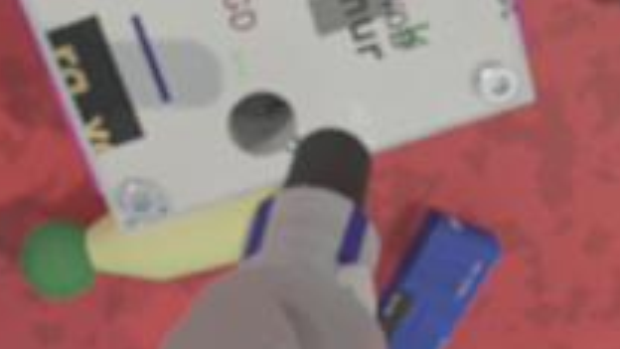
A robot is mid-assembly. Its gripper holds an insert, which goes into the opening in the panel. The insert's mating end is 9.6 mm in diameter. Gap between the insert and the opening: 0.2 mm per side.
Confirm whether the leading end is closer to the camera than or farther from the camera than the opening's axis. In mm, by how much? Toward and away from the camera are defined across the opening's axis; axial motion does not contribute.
1.3 mm closer
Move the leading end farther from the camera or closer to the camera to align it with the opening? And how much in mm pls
1.3 mm farther
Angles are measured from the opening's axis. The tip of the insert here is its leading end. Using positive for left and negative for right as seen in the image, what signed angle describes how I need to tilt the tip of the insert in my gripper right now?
18°
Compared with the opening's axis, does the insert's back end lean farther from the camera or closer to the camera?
Farther
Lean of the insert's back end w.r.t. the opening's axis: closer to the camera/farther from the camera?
Farther
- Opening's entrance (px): (262, 124)
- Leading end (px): (333, 159)
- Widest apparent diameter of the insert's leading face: 75 px
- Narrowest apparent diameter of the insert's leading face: 62 px
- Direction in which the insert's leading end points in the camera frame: [0.15, -0.60, 0.79]
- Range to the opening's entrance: 13.6 cm
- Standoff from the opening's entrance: 20.9 mm
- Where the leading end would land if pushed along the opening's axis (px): (313, 101)
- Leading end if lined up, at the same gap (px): (273, 185)
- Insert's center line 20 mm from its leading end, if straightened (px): (359, 235)
